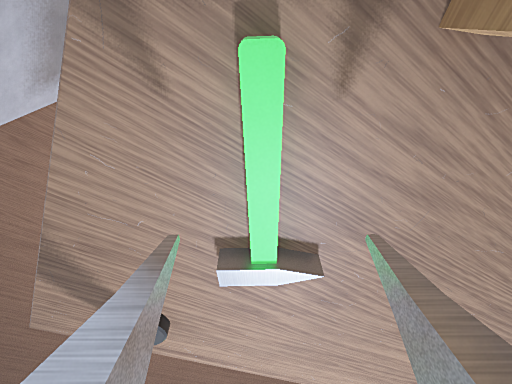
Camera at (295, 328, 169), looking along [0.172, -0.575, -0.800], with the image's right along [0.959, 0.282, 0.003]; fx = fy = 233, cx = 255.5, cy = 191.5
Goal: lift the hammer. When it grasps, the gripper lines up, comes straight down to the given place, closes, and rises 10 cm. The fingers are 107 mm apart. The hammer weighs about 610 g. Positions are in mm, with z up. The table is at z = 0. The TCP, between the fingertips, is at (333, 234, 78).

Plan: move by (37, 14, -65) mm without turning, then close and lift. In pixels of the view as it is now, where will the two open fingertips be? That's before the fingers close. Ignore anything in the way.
(250, 172) and (385, 172)

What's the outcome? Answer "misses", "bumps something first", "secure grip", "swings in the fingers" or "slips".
bumps something first
